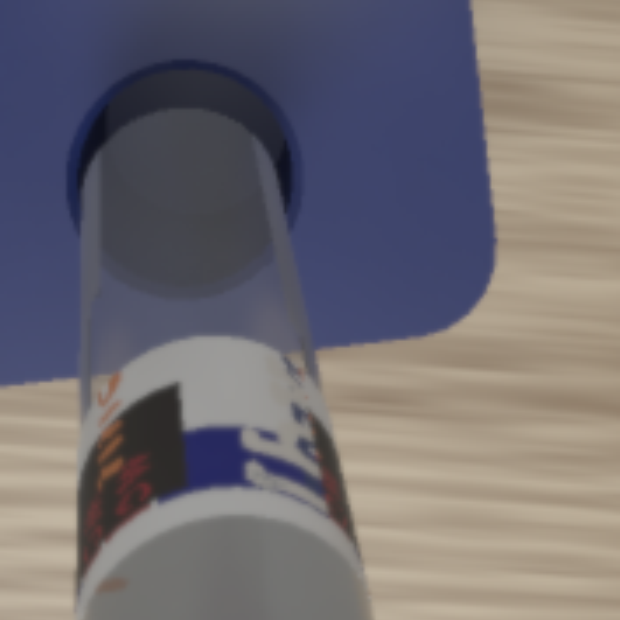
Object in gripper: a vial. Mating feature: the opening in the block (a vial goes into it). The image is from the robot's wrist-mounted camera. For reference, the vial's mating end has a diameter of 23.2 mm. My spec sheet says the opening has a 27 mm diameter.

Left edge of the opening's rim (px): [76, 180]
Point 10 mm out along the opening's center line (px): [181, 195]
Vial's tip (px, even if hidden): [180, 195]
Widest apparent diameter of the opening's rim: 219 px
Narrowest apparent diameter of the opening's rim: 214 px
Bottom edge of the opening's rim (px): [184, 289]
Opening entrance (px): [184, 179]
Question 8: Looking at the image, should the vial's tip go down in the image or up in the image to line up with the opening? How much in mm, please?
0 mm
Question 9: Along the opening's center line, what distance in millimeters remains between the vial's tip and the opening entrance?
Unclear when looking along the axis: about 2 to 26 mm. A side view would settle it.
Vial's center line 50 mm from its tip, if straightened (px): [157, 303]
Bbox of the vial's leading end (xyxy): [91, 113, 267, 274]
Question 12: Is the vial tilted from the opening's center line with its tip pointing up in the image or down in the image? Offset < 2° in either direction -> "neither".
Up
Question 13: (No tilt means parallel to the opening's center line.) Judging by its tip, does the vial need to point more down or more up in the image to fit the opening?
down
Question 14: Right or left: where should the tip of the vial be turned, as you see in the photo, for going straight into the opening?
right
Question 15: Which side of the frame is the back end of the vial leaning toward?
Right
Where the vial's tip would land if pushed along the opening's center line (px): [183, 178]
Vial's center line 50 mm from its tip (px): [206, 451]
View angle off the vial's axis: 27.2°
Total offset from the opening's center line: 0 mm
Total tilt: 16.9°
